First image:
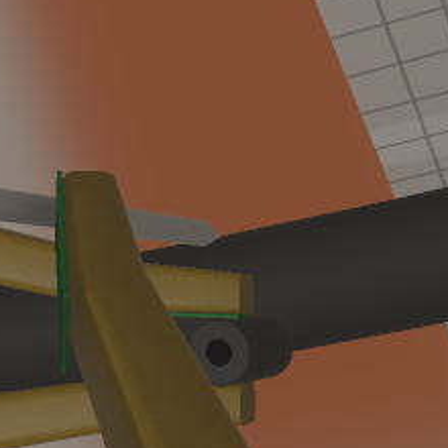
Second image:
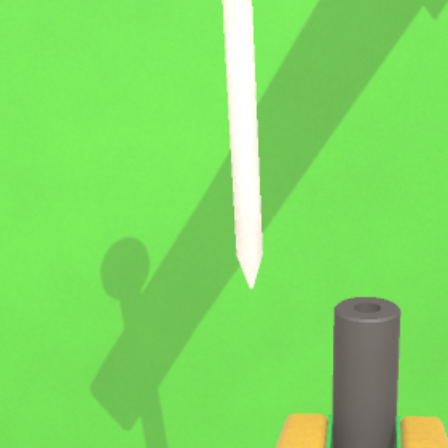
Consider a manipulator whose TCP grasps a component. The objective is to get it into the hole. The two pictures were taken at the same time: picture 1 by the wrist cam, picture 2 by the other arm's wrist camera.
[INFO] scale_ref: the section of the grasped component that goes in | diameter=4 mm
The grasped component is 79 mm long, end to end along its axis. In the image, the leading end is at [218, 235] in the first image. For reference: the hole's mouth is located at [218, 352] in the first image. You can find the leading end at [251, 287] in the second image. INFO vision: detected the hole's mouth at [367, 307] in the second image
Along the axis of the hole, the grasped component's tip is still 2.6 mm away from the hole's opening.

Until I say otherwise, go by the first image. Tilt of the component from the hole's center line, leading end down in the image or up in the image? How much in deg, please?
down, 1 deg

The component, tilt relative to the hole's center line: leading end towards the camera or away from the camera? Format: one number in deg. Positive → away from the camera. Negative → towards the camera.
-10

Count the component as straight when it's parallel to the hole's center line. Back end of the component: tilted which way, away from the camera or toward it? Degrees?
Away from the camera, 10°
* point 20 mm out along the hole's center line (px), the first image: [182, 356]
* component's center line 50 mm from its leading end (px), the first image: [54, 212]
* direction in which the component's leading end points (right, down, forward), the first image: [0.56, 0.20, 0.80]
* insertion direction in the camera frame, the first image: [0.42, 0.20, 0.89]
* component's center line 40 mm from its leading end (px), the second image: [239, 40]
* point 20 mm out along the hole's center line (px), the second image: [370, 185]
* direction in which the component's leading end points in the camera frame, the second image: [-0.01, 0.88, 0.47]
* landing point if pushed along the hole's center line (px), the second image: [251, 302]
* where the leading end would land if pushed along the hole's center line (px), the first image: [222, 236]

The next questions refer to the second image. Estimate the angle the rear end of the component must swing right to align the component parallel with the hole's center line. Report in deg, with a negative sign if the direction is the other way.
1

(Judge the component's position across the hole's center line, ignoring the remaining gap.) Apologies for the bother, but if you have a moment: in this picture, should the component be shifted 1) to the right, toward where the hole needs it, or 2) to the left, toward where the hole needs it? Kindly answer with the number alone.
1

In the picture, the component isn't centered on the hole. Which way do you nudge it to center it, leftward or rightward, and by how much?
Rightward, 18.3 mm
